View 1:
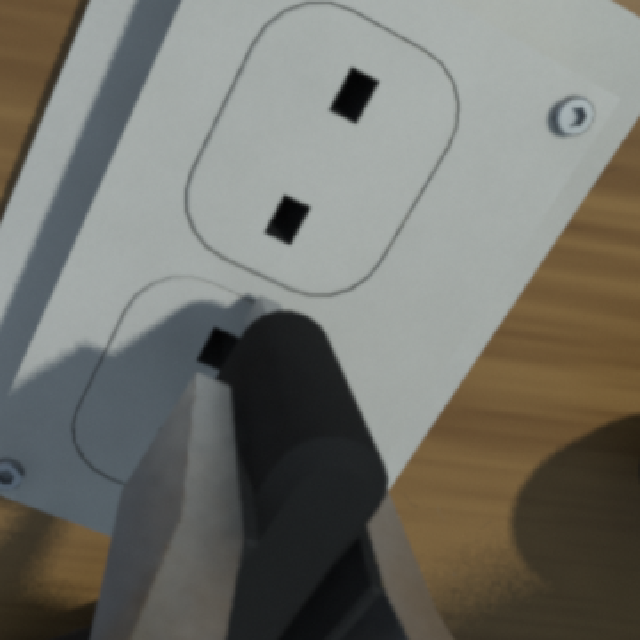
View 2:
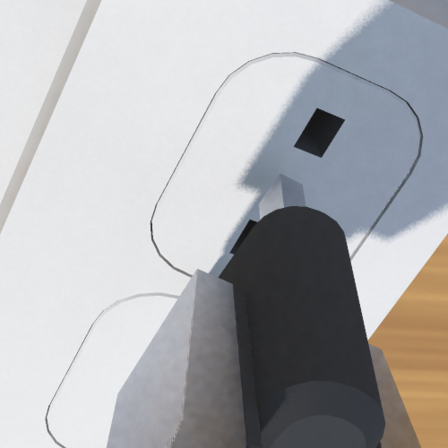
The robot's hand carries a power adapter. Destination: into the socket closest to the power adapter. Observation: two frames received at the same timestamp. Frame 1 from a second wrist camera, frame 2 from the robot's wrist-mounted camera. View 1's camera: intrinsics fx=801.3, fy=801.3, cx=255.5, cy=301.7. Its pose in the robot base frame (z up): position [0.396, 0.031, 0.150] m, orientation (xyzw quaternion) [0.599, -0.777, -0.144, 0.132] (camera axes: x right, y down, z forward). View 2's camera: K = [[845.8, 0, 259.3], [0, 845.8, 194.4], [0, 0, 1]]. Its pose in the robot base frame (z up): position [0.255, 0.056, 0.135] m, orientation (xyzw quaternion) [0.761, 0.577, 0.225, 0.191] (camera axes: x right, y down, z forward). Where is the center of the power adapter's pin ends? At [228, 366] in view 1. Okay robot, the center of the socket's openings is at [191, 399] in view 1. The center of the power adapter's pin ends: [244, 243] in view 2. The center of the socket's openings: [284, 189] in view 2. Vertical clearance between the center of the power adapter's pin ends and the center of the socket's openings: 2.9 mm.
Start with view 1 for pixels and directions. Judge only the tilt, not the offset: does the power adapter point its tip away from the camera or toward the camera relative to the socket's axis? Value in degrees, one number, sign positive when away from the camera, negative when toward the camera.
-2

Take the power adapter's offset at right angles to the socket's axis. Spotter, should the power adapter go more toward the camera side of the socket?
No

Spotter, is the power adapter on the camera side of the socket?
Yes

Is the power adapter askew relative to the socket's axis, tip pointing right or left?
left

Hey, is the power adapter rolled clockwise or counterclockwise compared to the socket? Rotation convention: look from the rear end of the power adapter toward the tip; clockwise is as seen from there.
clockwise

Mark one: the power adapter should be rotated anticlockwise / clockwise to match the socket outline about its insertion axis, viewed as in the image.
anticlockwise
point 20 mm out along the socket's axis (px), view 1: [185, 464]
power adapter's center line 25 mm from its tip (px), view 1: [243, 451]
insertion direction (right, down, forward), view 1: [-0.03, -0.38, 0.92]
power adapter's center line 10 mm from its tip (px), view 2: [245, 282]
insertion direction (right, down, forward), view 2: [-0.12, -0.55, 0.83]
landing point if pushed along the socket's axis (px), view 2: [242, 232]
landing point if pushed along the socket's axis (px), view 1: [228, 358]

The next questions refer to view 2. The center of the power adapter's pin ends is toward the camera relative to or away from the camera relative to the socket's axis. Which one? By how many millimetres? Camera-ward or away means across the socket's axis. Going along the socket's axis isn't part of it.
6.6 mm away

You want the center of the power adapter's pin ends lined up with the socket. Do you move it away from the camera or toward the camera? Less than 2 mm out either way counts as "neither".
toward
